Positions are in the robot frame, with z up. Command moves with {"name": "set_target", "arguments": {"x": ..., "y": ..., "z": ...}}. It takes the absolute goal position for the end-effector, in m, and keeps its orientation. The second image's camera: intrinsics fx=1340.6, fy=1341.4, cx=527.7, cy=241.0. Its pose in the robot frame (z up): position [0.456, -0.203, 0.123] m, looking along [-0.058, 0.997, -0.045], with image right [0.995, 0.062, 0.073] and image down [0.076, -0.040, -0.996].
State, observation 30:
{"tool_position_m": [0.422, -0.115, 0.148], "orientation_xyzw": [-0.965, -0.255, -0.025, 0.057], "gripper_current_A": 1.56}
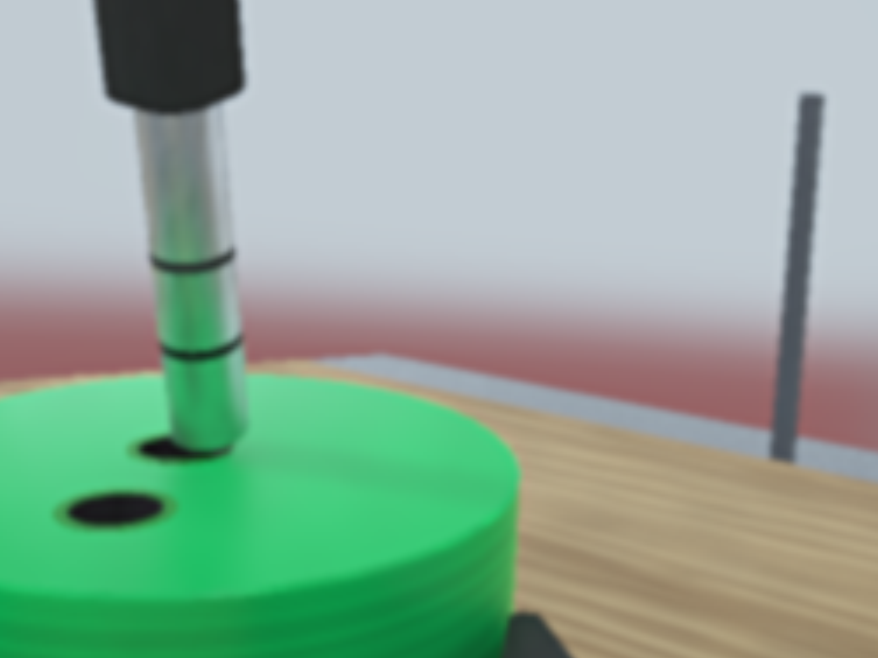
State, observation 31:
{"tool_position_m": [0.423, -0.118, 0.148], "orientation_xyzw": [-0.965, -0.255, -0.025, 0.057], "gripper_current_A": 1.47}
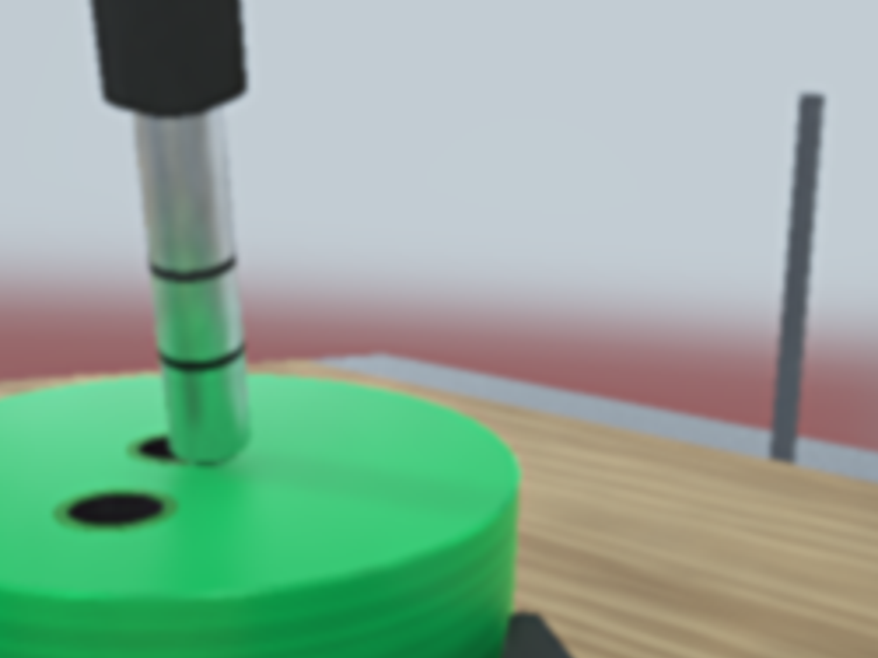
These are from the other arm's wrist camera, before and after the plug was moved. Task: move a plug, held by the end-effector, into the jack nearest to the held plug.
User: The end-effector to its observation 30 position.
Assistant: {"name": "set_target", "arguments": {"x": 0.422, "y": -0.115, "z": 0.148}}
